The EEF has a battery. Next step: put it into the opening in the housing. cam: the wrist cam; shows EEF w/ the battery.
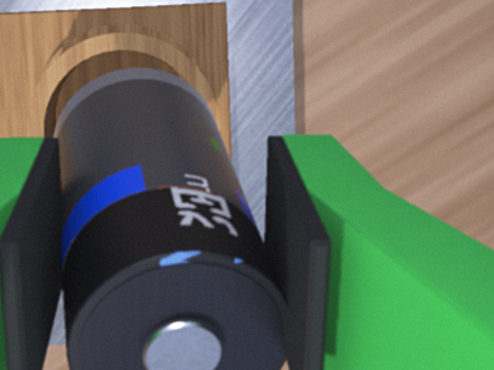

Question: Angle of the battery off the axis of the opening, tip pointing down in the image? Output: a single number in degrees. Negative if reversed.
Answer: -21

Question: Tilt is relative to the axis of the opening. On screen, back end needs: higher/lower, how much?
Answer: Higher, 21°
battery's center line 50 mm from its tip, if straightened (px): (142, 196)
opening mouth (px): (123, 131)
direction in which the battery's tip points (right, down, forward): [-0.13, -0.54, 0.83]

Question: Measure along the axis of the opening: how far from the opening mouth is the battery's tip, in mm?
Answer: Can't tell exactly when looking along the axis: about 3 to 21 mm. A look from the side would help.
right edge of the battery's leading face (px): (215, 139)
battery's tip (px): (135, 143)
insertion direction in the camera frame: [-0.05, -0.20, 0.98]

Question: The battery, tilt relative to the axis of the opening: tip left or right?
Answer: left

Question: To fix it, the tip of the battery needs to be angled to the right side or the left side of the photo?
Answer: It needs to be angled to the right side.
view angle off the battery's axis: 28°
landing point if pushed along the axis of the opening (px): (133, 131)
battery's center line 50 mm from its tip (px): (181, 348)

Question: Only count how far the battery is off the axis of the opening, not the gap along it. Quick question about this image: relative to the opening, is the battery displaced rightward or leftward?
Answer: It's displaced rightward.
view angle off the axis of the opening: 6°
